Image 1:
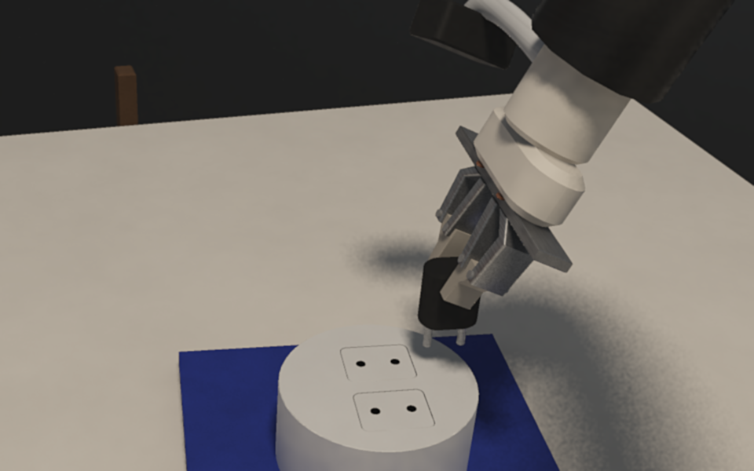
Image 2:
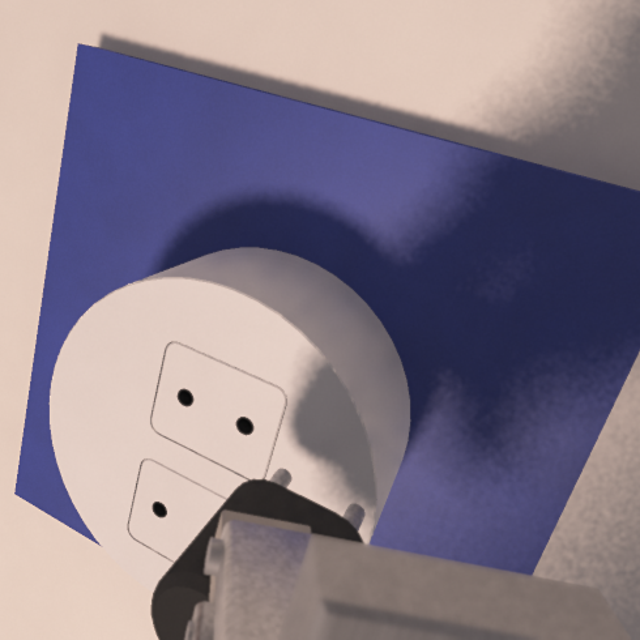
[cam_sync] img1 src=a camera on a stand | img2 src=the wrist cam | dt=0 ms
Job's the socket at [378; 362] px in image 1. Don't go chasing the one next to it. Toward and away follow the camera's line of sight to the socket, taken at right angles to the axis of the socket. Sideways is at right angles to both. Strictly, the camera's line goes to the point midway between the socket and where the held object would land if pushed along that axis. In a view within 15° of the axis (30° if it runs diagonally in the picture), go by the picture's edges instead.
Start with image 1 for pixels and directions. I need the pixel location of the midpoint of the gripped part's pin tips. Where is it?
(443, 344)

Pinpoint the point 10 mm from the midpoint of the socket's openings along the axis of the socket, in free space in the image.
(379, 347)

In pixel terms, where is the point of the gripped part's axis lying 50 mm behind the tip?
(454, 267)

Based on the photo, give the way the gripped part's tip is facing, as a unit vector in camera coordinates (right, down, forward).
[-0.08, 0.86, 0.51]

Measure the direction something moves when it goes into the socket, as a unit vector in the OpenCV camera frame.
[-0.08, 0.86, 0.51]

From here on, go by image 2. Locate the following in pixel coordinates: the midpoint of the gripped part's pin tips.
(319, 492)

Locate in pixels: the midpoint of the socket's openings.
(214, 411)

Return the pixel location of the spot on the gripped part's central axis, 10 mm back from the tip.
(306, 515)

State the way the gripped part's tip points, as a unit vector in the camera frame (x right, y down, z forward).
[0.41, -0.19, 0.89]

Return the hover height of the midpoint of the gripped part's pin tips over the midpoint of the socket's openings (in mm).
11 mm

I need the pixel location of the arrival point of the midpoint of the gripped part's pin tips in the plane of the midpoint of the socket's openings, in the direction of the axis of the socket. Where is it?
(332, 471)

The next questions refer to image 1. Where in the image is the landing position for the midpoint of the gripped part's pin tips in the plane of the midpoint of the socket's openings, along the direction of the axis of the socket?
(441, 360)

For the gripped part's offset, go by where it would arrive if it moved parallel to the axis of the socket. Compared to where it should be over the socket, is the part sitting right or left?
right

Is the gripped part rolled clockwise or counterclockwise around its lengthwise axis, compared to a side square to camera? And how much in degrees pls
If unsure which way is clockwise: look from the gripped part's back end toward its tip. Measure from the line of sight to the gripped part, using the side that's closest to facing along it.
counterclockwise, 19.7 degrees

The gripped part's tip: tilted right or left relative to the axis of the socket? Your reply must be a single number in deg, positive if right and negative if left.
0.0

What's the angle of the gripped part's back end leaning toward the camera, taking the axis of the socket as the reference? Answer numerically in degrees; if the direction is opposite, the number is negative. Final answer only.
0.0

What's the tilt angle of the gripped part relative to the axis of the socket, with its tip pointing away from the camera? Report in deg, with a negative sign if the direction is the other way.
0.0

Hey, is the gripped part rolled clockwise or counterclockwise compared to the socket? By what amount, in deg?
counterclockwise, 0.3 degrees

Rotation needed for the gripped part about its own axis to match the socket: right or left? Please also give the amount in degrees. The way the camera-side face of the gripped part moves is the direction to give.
left, 0.3 degrees

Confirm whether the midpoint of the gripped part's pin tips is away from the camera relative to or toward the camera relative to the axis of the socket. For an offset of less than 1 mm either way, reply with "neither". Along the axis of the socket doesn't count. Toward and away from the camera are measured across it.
away

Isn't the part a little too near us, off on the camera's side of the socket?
No
